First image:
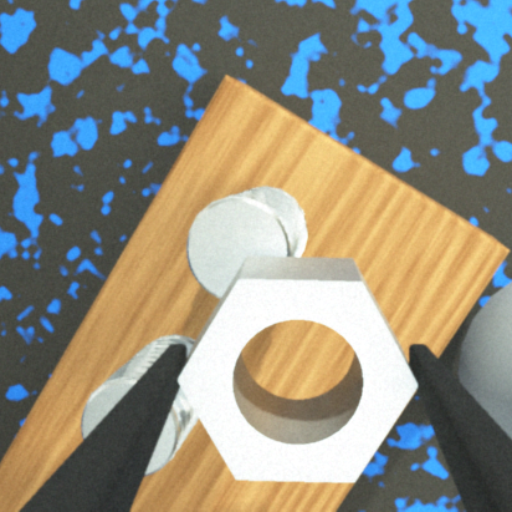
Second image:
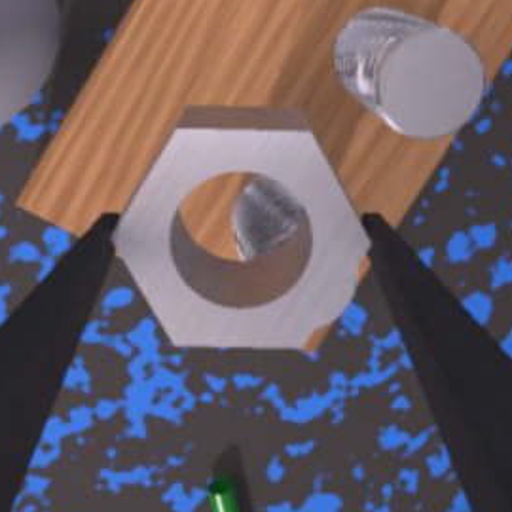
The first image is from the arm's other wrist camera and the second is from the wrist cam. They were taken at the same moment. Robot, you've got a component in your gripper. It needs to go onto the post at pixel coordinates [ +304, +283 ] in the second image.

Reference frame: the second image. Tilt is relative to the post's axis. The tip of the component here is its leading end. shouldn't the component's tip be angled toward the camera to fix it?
yes

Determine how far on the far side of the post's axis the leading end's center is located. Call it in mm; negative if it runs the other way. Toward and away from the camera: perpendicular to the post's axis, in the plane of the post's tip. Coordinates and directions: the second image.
-19.1

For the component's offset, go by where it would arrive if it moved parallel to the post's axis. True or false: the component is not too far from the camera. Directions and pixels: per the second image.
True

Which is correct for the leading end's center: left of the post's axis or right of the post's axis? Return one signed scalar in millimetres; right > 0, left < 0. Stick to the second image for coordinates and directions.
-5.3

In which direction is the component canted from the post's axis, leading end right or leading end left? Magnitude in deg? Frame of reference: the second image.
right, 5°
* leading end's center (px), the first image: (297, 344)
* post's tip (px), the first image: (237, 251)
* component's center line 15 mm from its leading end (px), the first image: (297, 377)
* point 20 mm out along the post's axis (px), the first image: (210, 271)
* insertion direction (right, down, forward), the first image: [0.11, -0.08, 0.99]
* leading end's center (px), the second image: (241, 201)
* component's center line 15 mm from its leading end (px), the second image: (241, 235)
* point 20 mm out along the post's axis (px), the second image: (331, 348)
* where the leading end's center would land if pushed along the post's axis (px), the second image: (239, 196)
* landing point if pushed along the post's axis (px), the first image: (299, 341)

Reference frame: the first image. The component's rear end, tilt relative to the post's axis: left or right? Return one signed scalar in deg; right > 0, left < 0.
7

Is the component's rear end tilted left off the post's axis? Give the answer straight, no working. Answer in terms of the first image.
no
